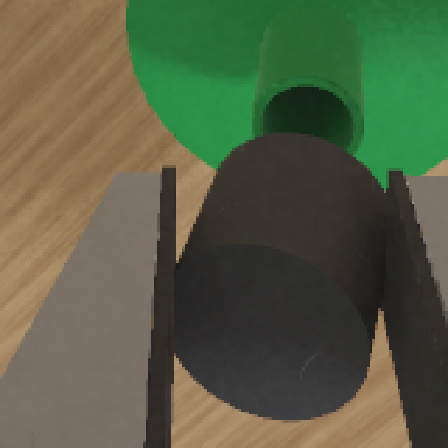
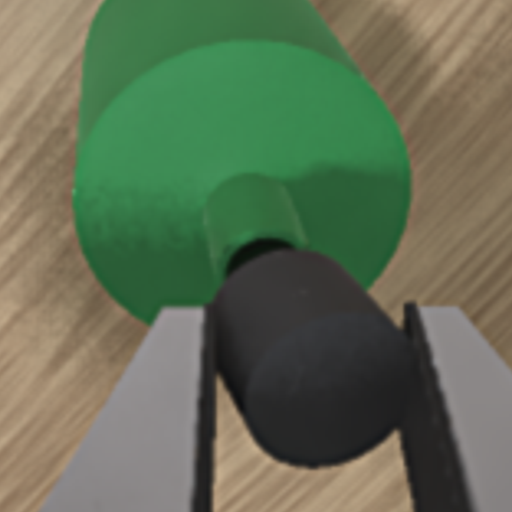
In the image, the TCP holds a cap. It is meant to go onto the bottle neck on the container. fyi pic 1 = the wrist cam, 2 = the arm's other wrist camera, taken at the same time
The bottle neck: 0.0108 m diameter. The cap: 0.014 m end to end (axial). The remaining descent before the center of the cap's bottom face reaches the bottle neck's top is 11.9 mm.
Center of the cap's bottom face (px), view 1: (301, 211)
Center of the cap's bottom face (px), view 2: (283, 321)
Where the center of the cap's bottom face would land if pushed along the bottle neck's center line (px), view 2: (266, 266)
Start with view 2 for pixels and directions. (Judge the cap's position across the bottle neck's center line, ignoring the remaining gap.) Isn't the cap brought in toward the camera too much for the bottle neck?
Yes
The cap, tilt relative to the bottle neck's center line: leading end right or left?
Left
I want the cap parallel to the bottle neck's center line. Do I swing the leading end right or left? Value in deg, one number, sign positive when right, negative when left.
10
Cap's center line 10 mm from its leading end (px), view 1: (276, 293)
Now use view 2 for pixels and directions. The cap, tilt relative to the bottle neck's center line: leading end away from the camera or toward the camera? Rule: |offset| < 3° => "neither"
neither
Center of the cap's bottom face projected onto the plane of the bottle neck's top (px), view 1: (306, 134)
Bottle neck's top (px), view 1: (307, 126)
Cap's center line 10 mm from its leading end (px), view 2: (317, 370)
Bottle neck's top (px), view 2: (265, 273)
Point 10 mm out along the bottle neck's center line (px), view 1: (303, 190)
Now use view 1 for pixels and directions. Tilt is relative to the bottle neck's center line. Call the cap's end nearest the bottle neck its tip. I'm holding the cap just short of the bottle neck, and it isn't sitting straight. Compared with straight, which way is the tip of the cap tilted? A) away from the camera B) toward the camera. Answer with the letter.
B
